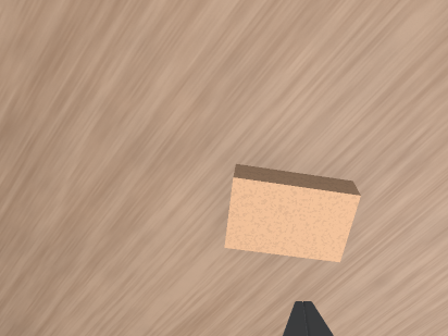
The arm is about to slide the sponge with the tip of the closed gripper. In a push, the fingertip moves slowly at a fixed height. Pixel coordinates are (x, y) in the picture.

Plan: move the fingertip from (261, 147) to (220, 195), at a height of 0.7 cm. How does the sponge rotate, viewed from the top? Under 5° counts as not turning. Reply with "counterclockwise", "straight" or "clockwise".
counterclockwise
